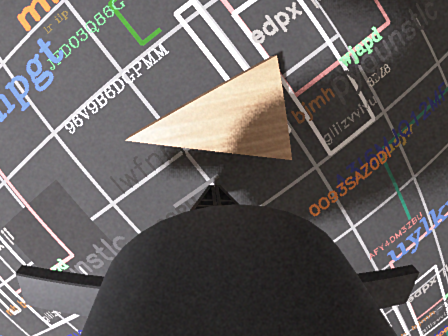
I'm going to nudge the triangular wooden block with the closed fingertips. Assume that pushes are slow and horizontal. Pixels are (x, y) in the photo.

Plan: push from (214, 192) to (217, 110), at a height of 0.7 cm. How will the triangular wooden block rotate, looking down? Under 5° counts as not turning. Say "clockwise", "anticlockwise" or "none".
clockwise
